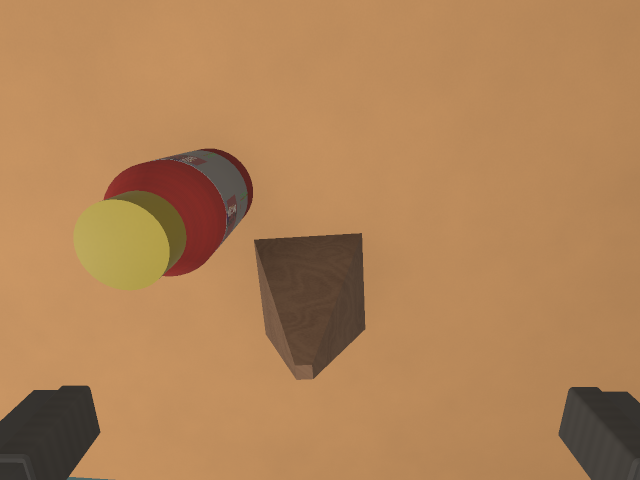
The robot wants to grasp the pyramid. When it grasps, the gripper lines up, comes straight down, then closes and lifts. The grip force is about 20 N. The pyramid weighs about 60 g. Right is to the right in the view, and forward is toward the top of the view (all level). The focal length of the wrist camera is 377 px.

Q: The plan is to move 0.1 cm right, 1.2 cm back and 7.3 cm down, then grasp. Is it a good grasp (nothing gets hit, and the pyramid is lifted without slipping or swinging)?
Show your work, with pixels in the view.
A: Open fingertips: (201, 309) and (456, 309)
Their height above the table: 5.2 cm
Way in: clear.
The fingers overlap it by 1.4 cm from their tips.
Width at the pads: 2.2 cm
Once gripped, the pads press on it about 20° from head-on.
Weight: about 60 g
Center of mass: (310, 303), 0.9 cm horizontally from the middle of where it's gripped
The pads can hold that.
Answer: Yes.
